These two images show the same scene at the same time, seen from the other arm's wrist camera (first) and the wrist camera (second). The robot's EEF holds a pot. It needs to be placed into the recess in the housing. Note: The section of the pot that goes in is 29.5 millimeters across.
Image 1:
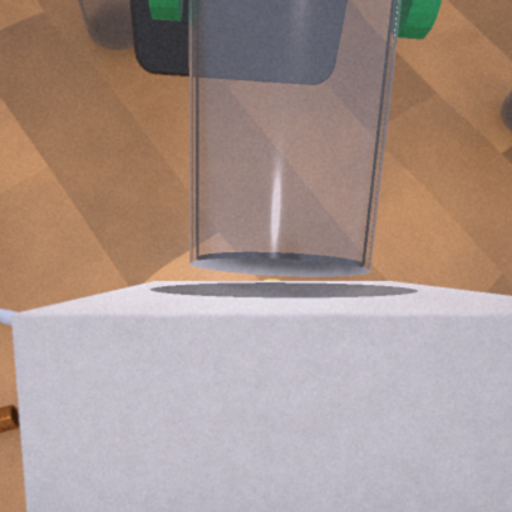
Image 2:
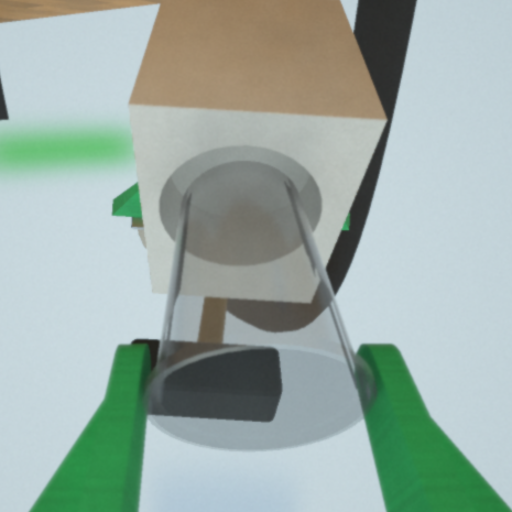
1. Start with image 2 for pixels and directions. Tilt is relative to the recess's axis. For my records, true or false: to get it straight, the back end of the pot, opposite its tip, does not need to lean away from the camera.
False
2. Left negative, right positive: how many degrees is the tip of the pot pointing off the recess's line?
-3.3°
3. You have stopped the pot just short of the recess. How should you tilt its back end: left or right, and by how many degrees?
Left, 3.3°
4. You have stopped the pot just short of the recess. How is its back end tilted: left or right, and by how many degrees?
Right, 3.3°
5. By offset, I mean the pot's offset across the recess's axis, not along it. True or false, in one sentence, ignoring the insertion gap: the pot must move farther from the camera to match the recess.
True, it must move farther from the camera.
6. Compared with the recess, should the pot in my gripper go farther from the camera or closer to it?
It should go farther from the camera.
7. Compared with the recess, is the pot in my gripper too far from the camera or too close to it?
It's too close to the camera.
